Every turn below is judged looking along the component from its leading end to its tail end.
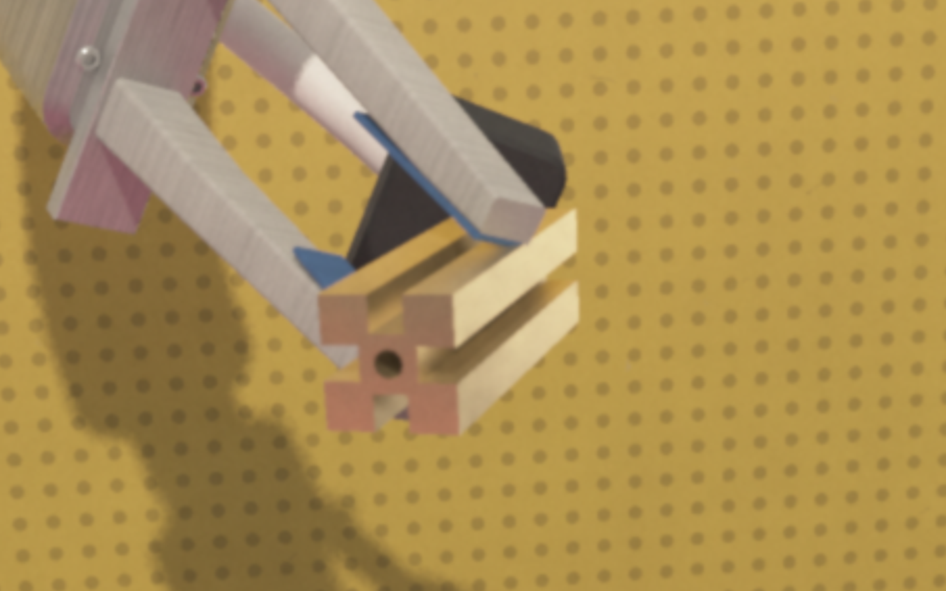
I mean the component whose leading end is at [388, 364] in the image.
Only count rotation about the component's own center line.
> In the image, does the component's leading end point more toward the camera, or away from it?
Toward
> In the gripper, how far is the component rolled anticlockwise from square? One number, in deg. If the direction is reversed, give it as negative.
29
